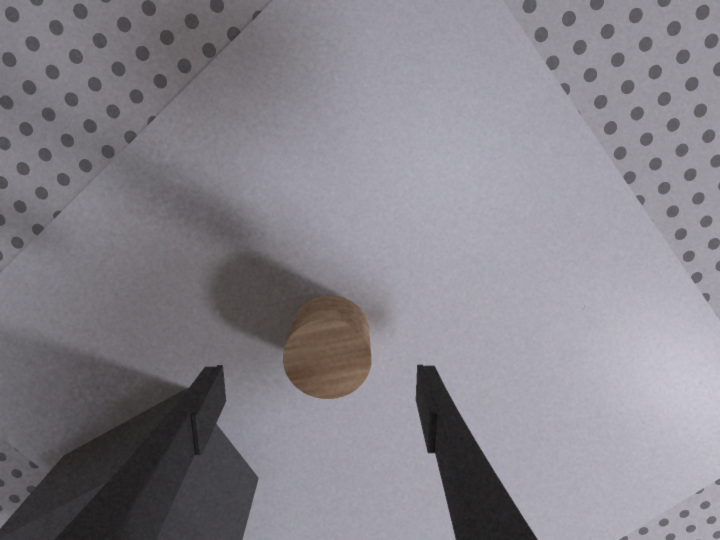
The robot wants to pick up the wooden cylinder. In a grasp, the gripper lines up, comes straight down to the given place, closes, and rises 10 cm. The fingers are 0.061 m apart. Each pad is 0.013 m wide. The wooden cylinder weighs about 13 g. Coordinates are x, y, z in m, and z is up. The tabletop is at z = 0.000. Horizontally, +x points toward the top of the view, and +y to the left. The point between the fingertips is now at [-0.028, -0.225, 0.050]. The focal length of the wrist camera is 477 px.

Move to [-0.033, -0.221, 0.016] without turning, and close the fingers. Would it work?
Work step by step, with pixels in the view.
Open fingertips: [238, 348] and [395, 348]
Their height above the table: 0.016 m
Way in: clear.
The fingers overlap it by 0.009 m from their tips.
Width at the pads: 0.032 m
Once gripped, the pads press on it head-on.
Weight: about 13 g
Center of mass: [328, 345], 0.000 m horizontally from the middle of where it's gripped
The pads can hold that.
Answer: Yes.
